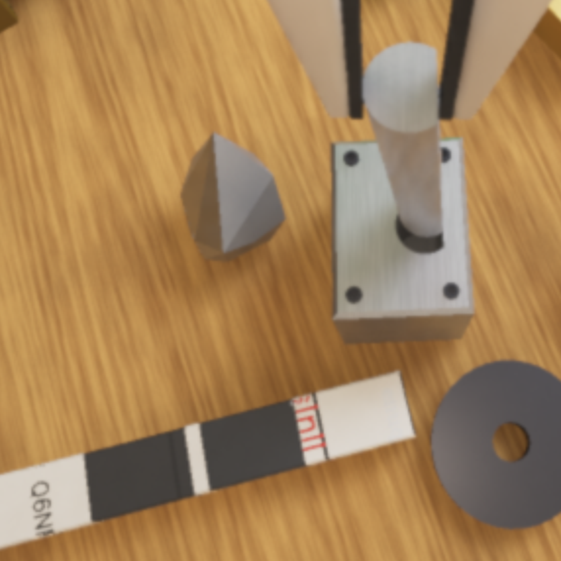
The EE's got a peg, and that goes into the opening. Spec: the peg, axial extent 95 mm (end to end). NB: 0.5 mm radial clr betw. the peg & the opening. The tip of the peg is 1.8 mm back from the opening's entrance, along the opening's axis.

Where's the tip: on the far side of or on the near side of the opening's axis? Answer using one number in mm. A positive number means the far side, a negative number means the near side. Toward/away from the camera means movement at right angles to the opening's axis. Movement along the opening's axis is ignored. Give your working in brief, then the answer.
Tip at (426,209), opening at (425,224)
Gap along the axis ≈ 1.8 mm
Pushed straight in, it lands at (426,210)
Its miss has a component of 14.0 px to the far side
Scale that way ≈ 3.78 px/mm
Offset = 14.0 / 3.78 = 3.7 mm
So: 3.7

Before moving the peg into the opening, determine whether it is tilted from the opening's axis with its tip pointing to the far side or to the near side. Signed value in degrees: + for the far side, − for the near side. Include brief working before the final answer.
Tip at (426,209)
50 mm back along its center line: (419,160)
If it were straight, that would be at (433,141)
The difference has a component of 19.9 px to the near side
At about 4.69 px/mm, that's 19.9 / 4.69 = 4.2 mm
Its upper end leans asin(4.2 / 50) = 5° that way, so its tip points to the far side
So: 5
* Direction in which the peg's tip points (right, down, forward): [0.04, 0.27, 0.96]
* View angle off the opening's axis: 15°
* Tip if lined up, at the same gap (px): (425,223)
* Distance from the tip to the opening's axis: 3.7 mm
